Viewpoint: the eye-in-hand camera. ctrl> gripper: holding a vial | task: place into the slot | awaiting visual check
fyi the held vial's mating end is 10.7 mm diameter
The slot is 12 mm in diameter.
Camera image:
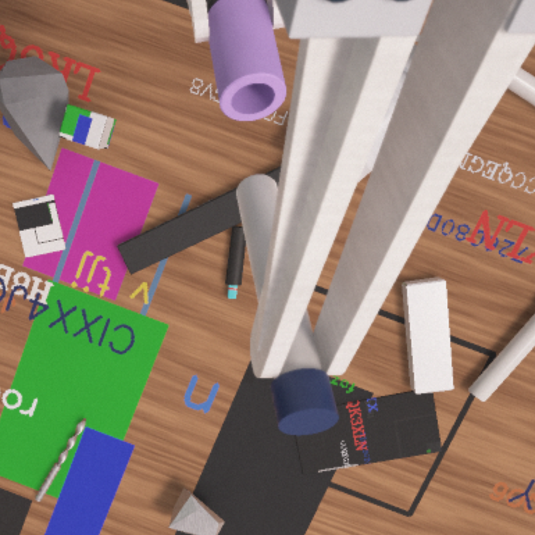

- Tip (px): (255, 187)
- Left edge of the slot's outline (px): (231, 104)
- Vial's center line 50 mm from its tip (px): (291, 345)
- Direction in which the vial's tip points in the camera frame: [-0.04, -0.83, 0.55]
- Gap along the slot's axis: 27 mm
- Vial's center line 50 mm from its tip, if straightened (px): (287, 357)
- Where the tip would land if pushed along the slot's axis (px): (241, 110)
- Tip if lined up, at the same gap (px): (268, 176)
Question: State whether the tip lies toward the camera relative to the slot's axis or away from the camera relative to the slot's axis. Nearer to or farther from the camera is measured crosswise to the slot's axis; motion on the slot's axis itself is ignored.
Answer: Away
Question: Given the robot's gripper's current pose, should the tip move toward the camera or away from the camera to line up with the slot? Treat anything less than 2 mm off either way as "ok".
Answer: Toward
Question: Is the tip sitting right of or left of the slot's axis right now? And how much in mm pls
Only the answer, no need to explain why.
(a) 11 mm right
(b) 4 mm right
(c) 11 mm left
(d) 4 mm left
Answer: d
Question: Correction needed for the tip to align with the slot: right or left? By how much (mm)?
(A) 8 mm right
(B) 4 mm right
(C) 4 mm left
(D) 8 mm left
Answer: B
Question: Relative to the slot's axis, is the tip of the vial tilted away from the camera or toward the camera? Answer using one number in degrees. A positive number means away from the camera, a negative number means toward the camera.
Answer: +6
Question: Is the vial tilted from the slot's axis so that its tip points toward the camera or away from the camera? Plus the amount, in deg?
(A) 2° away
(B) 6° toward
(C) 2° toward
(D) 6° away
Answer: D
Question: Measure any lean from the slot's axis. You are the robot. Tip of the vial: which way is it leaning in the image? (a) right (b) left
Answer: b
